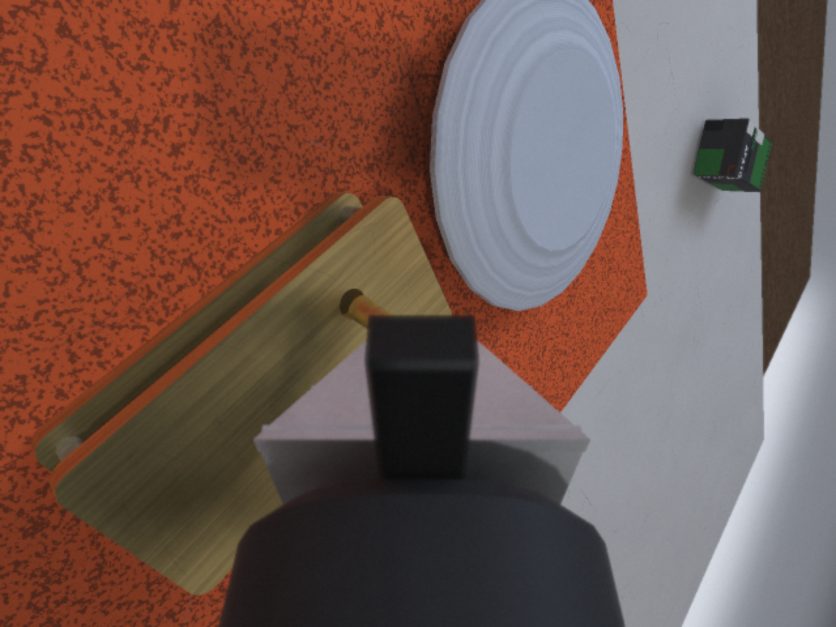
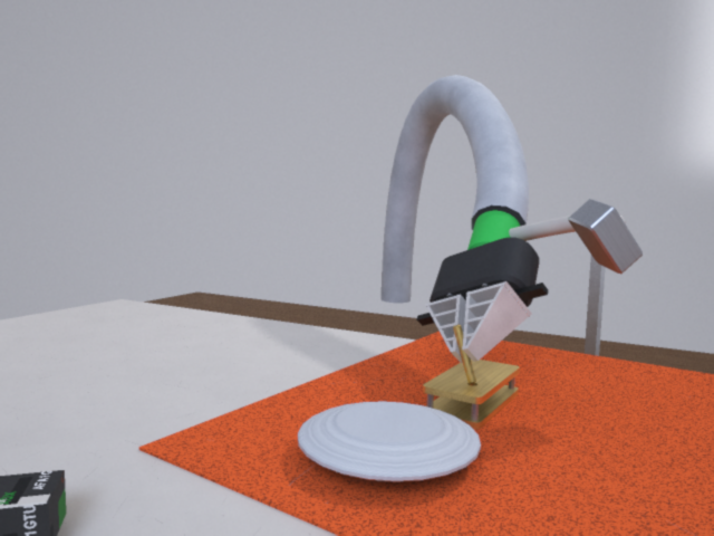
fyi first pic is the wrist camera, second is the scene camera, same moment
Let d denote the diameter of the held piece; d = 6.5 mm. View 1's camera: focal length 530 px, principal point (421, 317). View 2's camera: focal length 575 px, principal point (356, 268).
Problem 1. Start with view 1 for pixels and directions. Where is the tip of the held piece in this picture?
(354, 304)

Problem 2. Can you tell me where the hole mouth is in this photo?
(352, 304)

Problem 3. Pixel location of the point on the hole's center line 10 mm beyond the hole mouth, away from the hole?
(378, 312)

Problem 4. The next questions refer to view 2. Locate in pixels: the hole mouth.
(472, 384)

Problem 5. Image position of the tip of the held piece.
(472, 383)

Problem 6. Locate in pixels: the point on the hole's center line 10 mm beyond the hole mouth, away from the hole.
(473, 371)

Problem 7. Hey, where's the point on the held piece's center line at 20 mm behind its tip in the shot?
(465, 357)

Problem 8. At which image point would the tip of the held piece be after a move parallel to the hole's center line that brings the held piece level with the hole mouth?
(472, 384)

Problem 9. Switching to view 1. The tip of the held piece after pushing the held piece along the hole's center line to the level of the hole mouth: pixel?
(352, 304)

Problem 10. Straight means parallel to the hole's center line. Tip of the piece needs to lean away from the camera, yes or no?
Yes

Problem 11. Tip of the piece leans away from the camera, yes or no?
No

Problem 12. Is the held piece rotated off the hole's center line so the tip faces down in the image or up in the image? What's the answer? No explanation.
up
